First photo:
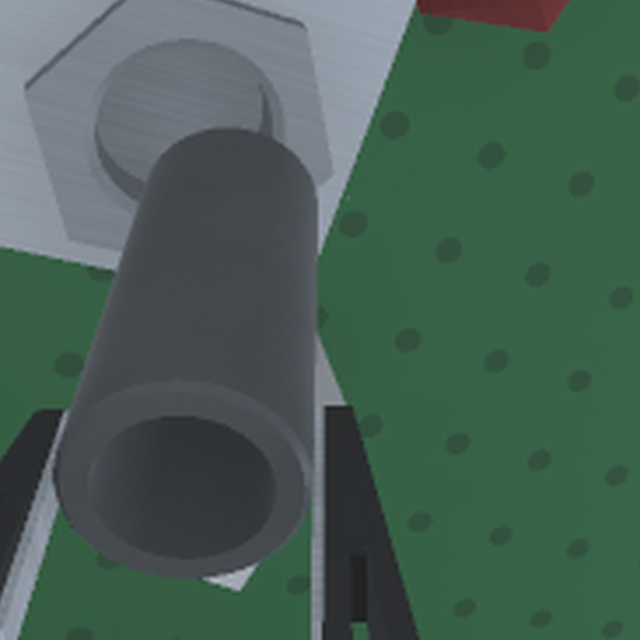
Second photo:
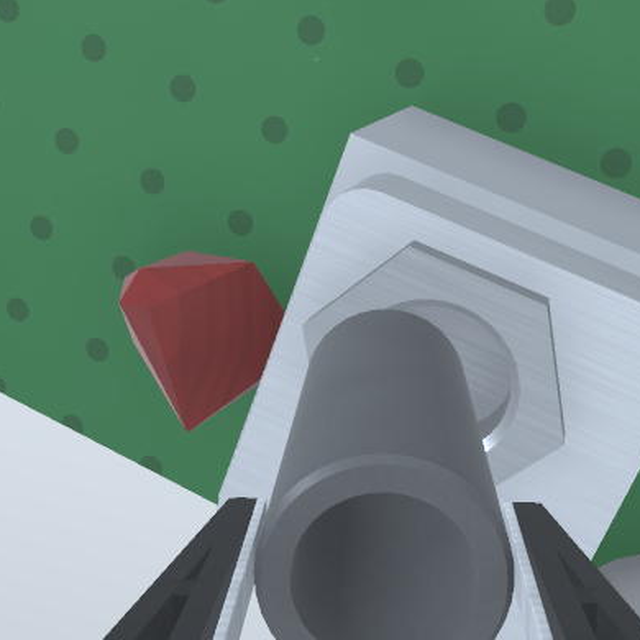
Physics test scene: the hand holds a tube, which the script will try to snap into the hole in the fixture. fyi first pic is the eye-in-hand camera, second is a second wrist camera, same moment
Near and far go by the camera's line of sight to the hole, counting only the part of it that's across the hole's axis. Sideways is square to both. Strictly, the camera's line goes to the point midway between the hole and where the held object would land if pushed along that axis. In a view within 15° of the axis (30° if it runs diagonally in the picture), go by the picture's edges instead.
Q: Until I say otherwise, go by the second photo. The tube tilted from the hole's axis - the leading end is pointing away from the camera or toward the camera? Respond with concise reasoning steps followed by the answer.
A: Leading end at (385, 386)
50 mm back along its center line: (384, 505)
If it were straight, that would be at (307, 522)
The difference has a component of 47.0 px toward the camera
At about 6.27 px/mm, that's 47.0 / 6.27 = 7.5 mm
Its tail end leans asin(7.5 / 50) = 9° that way, so its leading end points away from the camera
Answer: Away
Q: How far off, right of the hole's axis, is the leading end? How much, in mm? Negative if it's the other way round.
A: -7.7
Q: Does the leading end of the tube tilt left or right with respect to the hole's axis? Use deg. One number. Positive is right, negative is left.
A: -10
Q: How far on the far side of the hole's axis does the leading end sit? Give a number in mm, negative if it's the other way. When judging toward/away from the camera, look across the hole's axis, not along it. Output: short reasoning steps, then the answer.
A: The second photo: leading end at (385, 386), hole at (430, 384)
The first photo: leading end at (231, 206), hole at (186, 135)
Let g be the gap along the axis, d the offset away from the second photo's camera, and s the offset to the right in the second photo
s ≈ -7.7 mm
In the second photo it looks 4.0 mm out along the axis: 0.41 g + 0.91 d + 0.04 s = 4.0
In the first photo it looks 13.9 mm out along the axis: 0.36 g - 0.76 d - 0.54 s = 13.9
Solving: g = 19.0 mm, d = -3.8 mm
Answer: -3.8
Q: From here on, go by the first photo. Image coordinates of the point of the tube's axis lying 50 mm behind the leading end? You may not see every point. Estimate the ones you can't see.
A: (200, 386)
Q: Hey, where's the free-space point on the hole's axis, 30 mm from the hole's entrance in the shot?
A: (204, 199)
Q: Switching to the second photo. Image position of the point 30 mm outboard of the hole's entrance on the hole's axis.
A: (401, 446)
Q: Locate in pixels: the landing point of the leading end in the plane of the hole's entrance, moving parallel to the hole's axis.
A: (405, 352)
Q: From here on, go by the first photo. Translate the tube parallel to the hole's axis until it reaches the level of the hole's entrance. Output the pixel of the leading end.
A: (217, 166)
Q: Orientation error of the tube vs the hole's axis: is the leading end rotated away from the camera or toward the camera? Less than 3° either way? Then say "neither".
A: neither
